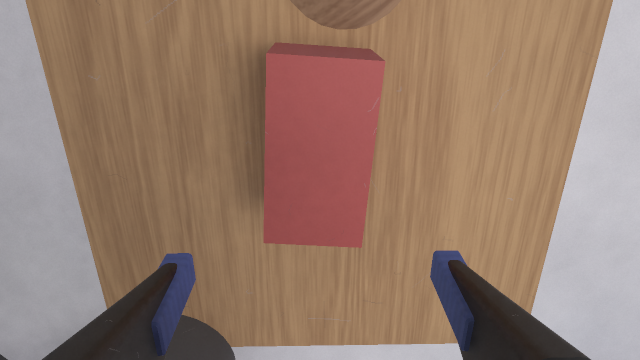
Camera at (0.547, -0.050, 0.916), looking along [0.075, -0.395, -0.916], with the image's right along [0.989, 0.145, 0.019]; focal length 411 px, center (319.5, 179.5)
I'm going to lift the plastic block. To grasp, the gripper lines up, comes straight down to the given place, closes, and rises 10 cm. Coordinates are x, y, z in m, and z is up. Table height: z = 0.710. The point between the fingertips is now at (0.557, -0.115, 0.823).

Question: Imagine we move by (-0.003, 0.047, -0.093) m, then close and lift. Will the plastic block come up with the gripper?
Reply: Yes
